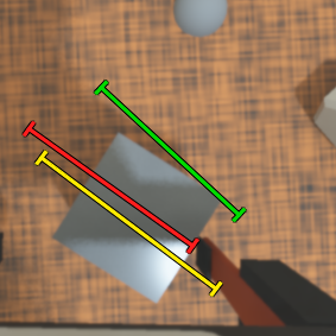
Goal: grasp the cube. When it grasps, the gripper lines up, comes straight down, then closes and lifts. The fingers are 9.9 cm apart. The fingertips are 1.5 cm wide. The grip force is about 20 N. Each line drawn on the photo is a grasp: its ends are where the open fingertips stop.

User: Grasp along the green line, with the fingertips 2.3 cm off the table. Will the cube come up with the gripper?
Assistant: No
